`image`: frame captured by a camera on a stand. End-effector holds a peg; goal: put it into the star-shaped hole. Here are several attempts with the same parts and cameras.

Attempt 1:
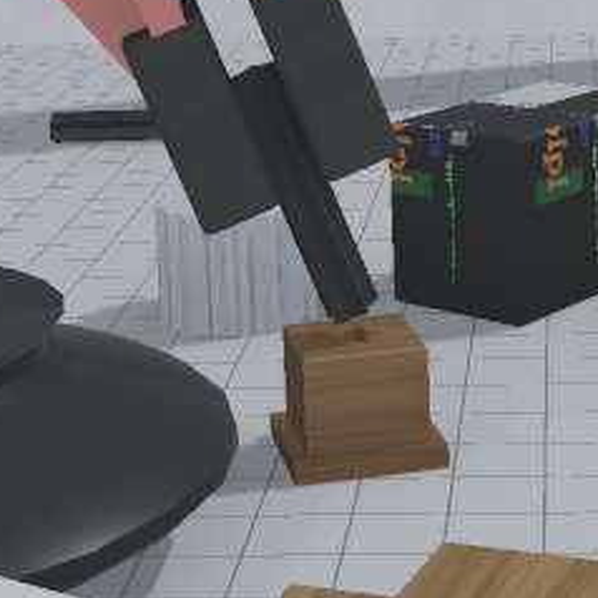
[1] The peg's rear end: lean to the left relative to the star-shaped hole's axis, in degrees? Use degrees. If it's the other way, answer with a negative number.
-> 20
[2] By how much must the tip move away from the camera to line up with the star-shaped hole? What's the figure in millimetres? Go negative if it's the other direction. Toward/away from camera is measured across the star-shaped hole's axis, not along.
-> 0.0
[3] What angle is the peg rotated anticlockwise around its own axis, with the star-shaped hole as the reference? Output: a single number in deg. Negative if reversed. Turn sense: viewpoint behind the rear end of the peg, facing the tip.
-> 4
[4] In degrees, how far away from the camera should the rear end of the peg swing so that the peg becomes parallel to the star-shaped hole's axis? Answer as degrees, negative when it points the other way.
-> 4

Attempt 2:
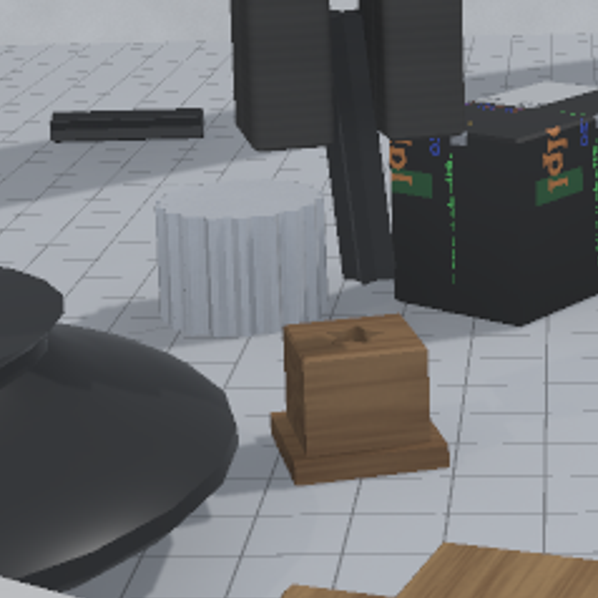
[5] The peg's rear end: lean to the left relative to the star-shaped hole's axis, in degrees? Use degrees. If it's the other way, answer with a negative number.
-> 5
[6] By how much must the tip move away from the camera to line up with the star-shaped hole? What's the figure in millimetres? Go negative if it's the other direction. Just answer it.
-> 1.3
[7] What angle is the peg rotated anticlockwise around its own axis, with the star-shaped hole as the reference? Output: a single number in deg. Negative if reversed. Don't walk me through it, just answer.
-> 22
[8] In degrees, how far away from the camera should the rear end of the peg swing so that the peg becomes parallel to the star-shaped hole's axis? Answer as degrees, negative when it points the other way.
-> 1

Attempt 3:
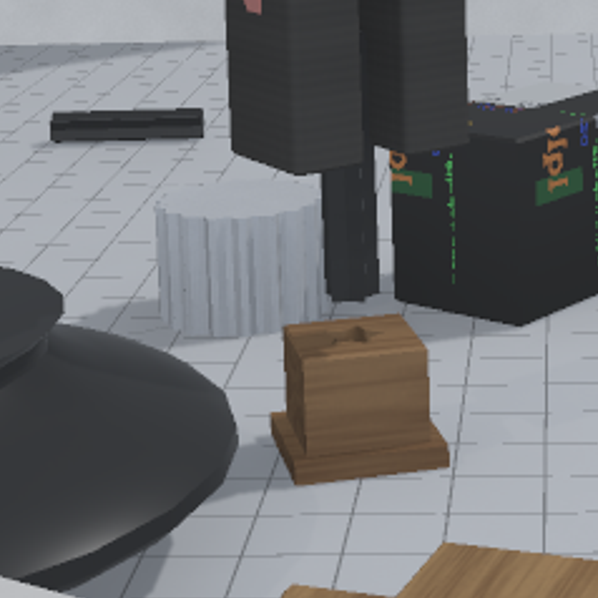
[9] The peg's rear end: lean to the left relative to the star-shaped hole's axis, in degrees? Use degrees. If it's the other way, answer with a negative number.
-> 0
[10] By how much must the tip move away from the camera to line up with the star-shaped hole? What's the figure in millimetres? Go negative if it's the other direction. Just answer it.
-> -0.2
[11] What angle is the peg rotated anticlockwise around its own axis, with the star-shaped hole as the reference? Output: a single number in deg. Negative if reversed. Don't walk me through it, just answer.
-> 0
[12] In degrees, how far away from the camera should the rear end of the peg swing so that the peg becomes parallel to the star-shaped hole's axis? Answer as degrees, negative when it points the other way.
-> 0
